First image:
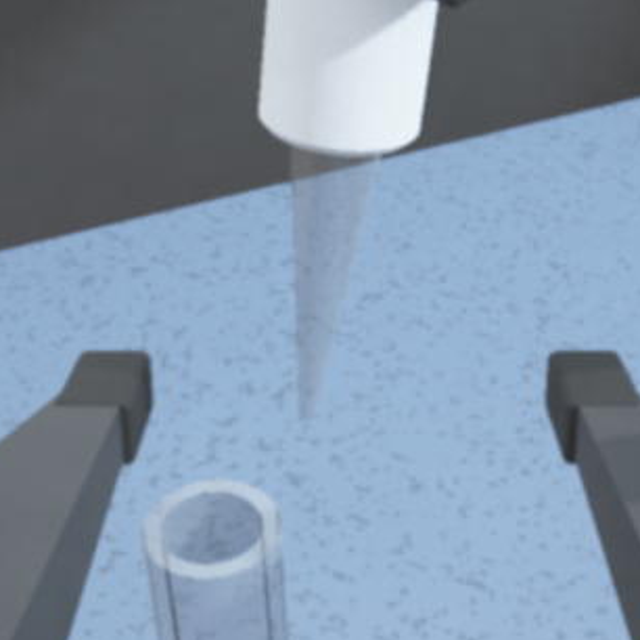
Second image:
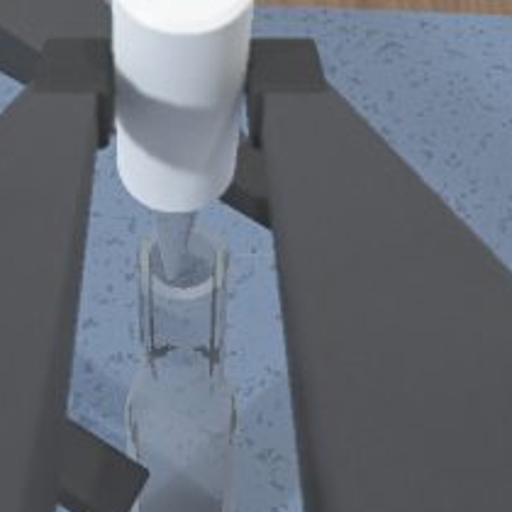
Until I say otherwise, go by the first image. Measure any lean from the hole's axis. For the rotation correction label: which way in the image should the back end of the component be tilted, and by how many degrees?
Left, 7.8°

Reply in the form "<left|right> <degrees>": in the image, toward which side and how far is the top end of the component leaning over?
right 7.8

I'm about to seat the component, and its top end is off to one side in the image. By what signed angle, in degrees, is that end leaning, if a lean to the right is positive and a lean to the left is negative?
7.8°

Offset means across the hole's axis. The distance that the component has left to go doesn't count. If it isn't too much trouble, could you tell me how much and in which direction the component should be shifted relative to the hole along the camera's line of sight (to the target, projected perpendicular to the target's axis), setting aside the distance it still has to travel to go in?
3.1 mm toward the camera

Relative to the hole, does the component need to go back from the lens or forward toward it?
Forward toward the lens, 3.1 mm.

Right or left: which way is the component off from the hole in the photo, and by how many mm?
Right, 12.4 mm

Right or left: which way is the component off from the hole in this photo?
It's off to the right.

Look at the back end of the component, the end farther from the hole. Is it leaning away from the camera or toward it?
Away

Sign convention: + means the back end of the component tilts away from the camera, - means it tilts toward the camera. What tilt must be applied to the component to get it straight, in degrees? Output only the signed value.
-4.7

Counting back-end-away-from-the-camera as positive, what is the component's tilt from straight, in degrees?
4.7 degrees
